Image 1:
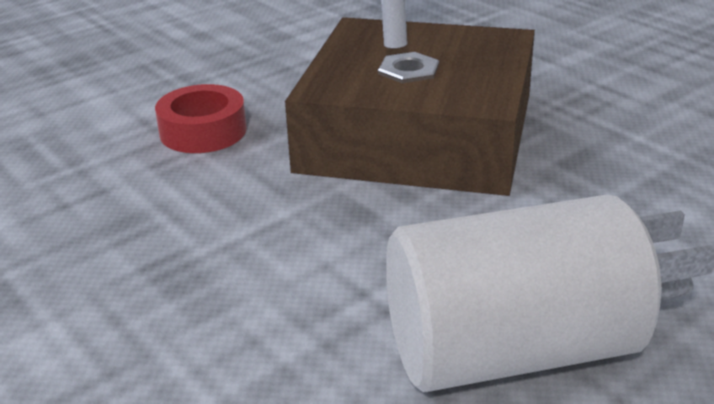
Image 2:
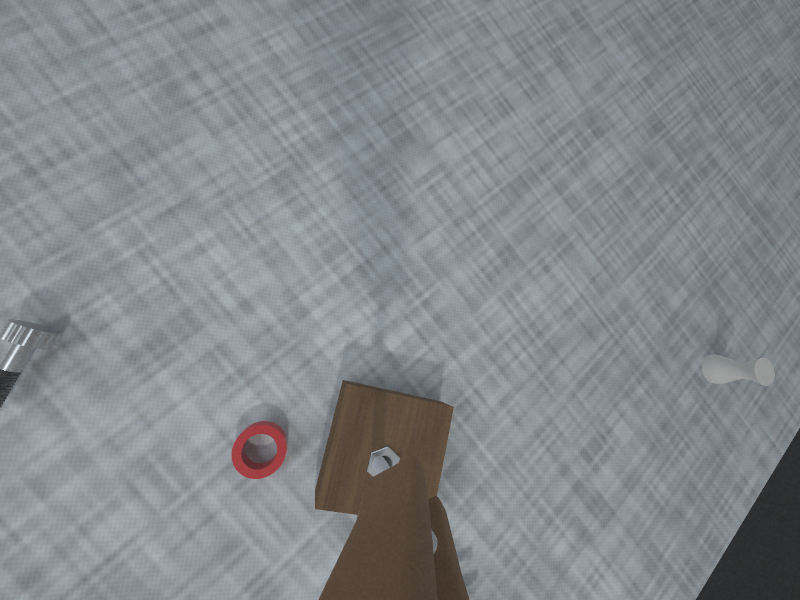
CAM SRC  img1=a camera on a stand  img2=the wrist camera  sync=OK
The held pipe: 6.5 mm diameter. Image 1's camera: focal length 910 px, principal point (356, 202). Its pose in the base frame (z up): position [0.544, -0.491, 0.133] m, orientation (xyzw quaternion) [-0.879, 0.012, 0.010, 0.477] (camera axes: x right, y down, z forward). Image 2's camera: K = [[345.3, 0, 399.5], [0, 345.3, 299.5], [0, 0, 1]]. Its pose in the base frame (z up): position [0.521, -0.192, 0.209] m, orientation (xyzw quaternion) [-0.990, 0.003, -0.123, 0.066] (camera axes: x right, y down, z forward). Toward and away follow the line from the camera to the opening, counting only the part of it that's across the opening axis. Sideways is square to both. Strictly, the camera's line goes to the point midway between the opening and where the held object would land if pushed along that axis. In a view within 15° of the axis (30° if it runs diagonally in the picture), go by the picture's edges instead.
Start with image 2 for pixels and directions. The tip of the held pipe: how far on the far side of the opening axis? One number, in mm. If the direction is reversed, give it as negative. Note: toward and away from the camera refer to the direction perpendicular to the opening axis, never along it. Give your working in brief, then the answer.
Image 2: tip at (379, 462), opening at (384, 464)
Image 1: tip at (395, 44), opening at (408, 64)
Let g be the gap along the axis, d the offset away from image 2's camera, and s the offset to the right in image 2
s ≈ -1.7 mm
In image 2 it looks -2.2 mm out along the axis: 0.36 g + 0.93 d + 0.01 s = -2.2
In image 1 it looks 5.6 mm out along the axis: 0.91 g - 0.34 d + 0.23 s = 5.6
Solving: g = 5.0 mm, d = -4.3 mm
Answer: -4.3

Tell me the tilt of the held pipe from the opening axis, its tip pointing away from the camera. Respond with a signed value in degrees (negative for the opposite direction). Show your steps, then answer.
If it were straight, the held pipe would be seen about 20° from end-on
It's seen about 15° from end-on
Its back end leans 20 - 15 = 5° towards the camera, so its tip points away from the camera
Answer: 5

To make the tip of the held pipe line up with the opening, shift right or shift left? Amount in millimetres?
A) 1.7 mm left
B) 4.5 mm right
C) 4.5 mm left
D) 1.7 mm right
D
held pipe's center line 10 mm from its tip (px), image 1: (393, 9)
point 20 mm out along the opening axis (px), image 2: (392, 479)
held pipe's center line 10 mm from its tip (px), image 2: (381, 468)
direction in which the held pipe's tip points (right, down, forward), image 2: [-0.20, 0.21, 0.96]
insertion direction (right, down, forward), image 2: [-0.24, 0.13, 0.96]
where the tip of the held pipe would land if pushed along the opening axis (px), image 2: (377, 459)
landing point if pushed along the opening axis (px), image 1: (395, 60)

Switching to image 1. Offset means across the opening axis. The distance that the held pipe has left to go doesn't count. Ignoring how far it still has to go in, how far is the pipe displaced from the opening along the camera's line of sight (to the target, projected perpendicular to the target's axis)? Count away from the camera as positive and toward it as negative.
+2.6 mm

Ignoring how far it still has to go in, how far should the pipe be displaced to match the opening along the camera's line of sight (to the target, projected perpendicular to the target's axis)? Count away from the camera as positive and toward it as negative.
-2.6 mm

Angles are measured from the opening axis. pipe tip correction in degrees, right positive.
-3

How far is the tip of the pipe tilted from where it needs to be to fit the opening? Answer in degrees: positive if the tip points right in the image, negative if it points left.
+3°
